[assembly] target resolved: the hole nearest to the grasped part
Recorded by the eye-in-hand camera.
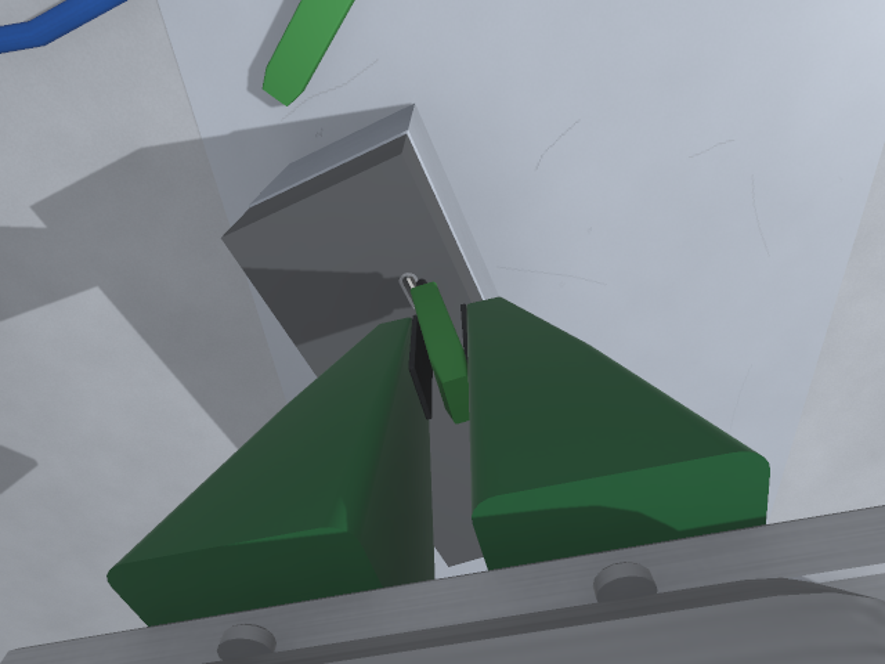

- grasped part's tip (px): [424, 294]
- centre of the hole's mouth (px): [414, 291]
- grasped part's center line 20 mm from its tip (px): [438, 334]
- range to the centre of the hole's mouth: 12.5 cm
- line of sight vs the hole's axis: 27°
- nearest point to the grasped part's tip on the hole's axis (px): [413, 297]
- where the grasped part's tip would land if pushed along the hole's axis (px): [425, 289]
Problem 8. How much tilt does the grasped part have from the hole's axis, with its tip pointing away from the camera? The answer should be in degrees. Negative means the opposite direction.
5
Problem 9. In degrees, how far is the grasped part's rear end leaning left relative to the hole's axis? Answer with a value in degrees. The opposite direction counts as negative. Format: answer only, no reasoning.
-9
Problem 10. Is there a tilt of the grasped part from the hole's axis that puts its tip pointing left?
yes
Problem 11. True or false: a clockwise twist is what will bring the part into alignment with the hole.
False
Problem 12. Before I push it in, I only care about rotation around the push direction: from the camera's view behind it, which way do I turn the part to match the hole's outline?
Counterclockwise
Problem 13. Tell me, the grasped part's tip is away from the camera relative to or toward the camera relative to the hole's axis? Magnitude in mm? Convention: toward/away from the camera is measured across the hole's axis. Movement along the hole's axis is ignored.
toward, 0.9 mm
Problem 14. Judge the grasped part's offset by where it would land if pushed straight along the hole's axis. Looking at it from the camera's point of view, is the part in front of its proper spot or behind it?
front
